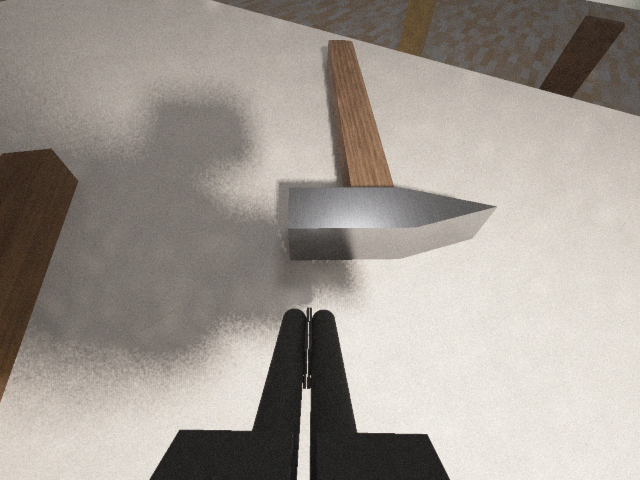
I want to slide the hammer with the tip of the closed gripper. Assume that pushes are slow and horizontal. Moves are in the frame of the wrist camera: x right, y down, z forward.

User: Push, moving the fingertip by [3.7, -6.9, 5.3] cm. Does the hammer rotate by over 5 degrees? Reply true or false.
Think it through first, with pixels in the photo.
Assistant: The push goes from [309, 321] to [372, 186].
In the photo, it goes mostly up.
The center of mass is at [366, 204]. Projected to the push's height, it's at [369, 191].
The push's line passes through the center of mass.
Pushing up, through the center of mass, slides it with almost no turn.
Answer: false
